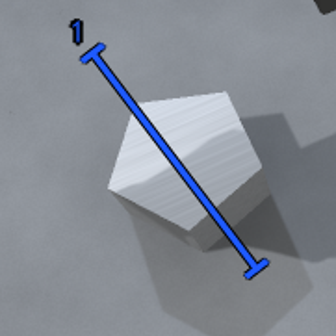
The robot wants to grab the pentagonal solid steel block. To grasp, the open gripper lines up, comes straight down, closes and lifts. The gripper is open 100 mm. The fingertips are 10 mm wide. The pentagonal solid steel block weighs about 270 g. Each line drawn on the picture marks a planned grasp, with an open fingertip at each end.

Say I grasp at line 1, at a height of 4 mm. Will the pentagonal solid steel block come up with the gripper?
Yes.
